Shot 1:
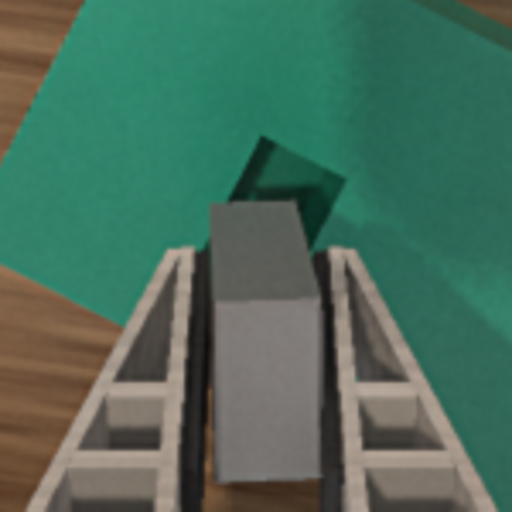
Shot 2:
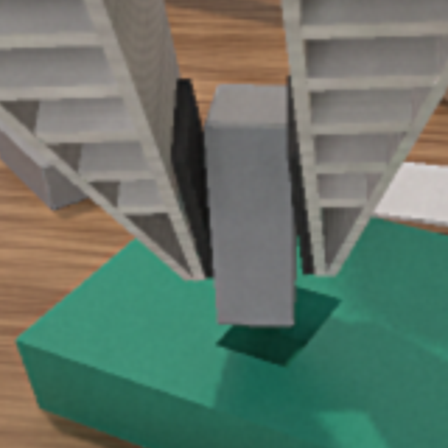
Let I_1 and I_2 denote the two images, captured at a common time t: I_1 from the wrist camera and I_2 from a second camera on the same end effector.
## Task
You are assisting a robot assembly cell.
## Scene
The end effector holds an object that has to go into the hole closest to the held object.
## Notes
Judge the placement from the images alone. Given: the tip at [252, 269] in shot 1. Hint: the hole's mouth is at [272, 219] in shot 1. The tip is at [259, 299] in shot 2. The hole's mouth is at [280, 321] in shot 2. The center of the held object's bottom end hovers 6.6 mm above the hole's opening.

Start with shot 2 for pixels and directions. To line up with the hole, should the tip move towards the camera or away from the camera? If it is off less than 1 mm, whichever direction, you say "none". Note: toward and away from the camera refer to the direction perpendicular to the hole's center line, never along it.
Away
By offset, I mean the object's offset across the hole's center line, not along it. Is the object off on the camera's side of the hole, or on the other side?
the camera's side
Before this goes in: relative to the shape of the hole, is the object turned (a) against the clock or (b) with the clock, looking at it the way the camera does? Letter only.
a
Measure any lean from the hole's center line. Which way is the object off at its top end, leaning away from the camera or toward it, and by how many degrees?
Away from the camera, 7.5°
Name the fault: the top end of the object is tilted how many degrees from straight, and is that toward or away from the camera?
7.5 degrees away from the camera
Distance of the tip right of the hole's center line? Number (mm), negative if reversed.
-3
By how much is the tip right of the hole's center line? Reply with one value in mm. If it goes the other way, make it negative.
-3
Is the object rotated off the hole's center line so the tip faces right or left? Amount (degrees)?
Left, 3.6°
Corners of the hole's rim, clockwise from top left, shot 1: [261, 135], [347, 178], [283, 304], [196, 260]
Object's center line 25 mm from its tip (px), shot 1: [266, 370]
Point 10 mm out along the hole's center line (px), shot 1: [274, 261]
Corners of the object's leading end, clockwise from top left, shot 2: [231, 274], [293, 275], [289, 326], [221, 325]
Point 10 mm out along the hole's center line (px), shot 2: [275, 269]
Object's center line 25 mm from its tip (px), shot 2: [253, 134]
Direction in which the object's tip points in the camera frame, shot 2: [-0.04, 0.81, 0.58]
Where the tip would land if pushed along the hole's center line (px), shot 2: [263, 333]
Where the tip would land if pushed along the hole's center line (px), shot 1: [252, 241]
